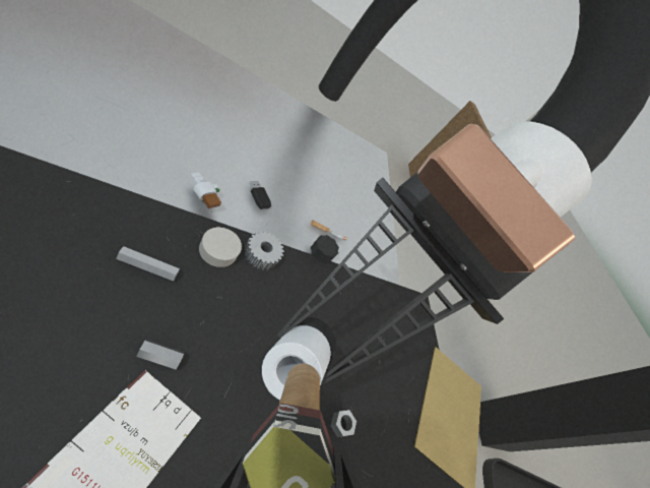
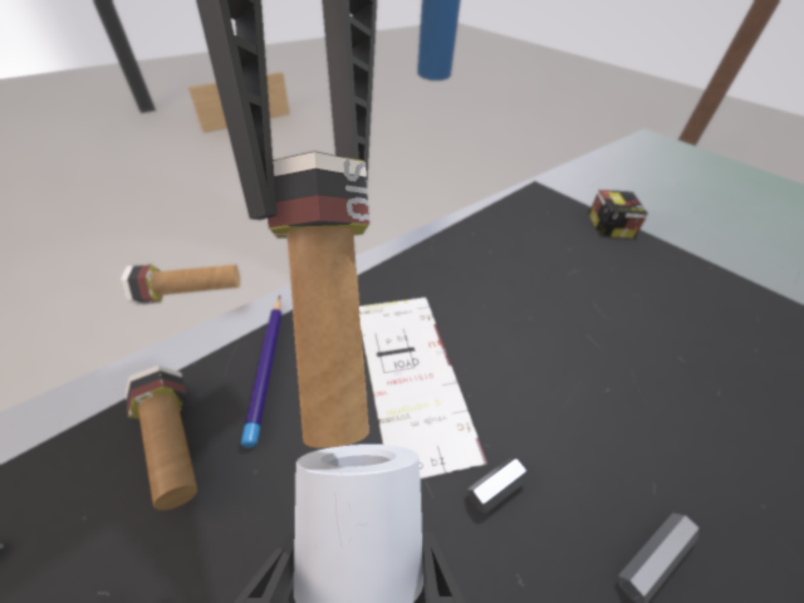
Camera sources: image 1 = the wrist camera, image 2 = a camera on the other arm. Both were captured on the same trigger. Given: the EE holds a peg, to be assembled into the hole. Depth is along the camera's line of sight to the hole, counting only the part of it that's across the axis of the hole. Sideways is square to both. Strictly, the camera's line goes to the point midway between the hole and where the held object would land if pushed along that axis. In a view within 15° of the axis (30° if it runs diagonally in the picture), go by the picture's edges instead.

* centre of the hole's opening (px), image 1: (291, 373)
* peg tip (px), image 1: (303, 380)
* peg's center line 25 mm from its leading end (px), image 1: (300, 400)
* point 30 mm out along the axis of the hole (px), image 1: (274, 400)
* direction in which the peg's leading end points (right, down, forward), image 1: [-0.01, 0.04, 1.00]
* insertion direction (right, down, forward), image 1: [0.17, -0.03, 0.99]
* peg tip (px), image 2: (336, 434)
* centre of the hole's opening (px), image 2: (358, 456)
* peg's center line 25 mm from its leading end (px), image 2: (329, 347)
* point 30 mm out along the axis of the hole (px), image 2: (358, 356)
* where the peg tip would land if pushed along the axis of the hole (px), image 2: (336, 463)
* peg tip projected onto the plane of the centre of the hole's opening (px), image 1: (306, 374)

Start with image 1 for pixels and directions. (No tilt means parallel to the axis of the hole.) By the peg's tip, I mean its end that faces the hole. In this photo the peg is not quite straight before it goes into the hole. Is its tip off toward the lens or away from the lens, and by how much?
Away from the lens, 9°

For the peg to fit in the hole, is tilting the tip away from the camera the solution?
No

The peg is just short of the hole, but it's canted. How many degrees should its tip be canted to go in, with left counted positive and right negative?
-7°

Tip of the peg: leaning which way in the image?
Left

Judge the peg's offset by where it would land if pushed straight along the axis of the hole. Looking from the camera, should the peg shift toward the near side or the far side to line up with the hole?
Far side

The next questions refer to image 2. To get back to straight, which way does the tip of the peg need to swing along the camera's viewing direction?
Toward the camera

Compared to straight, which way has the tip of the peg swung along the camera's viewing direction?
Away from the camera
